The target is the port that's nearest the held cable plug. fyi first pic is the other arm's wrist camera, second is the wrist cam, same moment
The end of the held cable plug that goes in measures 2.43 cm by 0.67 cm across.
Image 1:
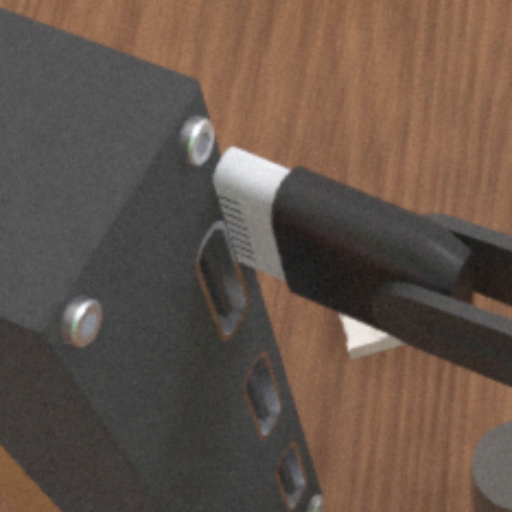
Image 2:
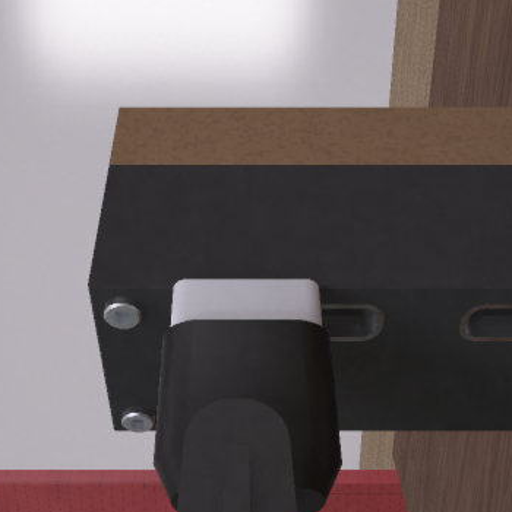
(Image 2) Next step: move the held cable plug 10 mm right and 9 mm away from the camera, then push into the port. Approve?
No. Tilt the held cable plug's tail end 2.1 degrees towards the camera, pivoting on its leading end. Then make that move, and push it straight in.
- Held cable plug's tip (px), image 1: [236, 207]
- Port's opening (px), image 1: [223, 284]
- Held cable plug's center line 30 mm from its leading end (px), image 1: [408, 280]
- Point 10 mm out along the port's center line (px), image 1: [278, 305]
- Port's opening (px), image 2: [305, 322]
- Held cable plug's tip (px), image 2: [246, 291]
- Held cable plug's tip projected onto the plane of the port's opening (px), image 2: [246, 290]
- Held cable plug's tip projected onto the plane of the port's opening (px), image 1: [234, 206]
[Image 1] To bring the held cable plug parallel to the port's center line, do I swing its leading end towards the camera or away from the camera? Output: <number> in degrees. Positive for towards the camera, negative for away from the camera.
1.0
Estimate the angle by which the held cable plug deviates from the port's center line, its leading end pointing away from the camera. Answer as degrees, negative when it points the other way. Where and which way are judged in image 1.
1.0
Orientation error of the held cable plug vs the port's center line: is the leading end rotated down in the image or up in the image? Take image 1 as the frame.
Up
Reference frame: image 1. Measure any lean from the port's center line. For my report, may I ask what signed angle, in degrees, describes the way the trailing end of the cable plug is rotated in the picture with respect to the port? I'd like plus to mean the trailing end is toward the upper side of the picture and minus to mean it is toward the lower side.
-1.9°
